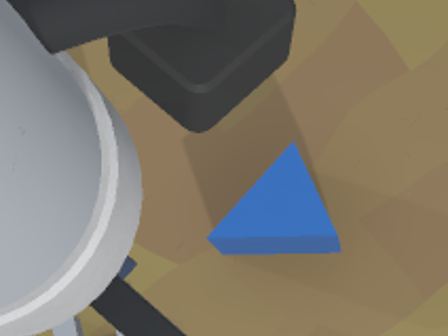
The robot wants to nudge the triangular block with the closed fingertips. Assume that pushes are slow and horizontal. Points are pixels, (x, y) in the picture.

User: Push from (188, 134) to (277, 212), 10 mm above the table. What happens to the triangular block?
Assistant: It slides along with almost no turn.
